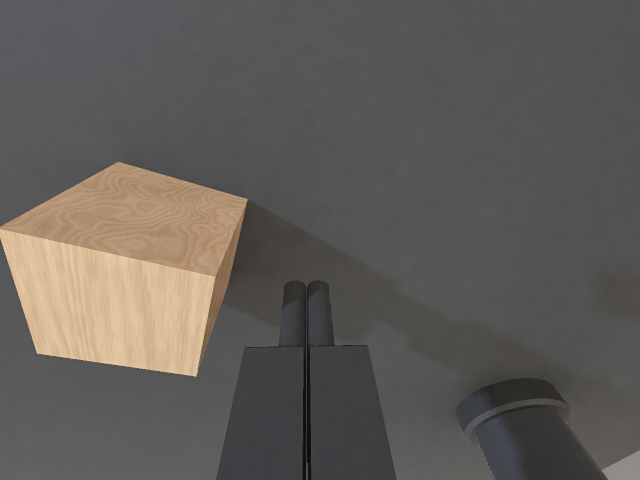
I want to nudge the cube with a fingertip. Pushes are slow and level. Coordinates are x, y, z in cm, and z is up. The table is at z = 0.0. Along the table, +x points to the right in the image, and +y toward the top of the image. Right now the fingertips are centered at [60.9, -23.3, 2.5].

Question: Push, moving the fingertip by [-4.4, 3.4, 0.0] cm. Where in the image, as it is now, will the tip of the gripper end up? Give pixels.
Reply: [201, 240]

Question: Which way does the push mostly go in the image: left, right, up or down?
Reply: left

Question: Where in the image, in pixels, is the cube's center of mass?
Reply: [156, 266]

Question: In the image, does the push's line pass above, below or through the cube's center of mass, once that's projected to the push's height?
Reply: Above it

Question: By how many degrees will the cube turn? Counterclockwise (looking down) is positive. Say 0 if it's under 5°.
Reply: 25
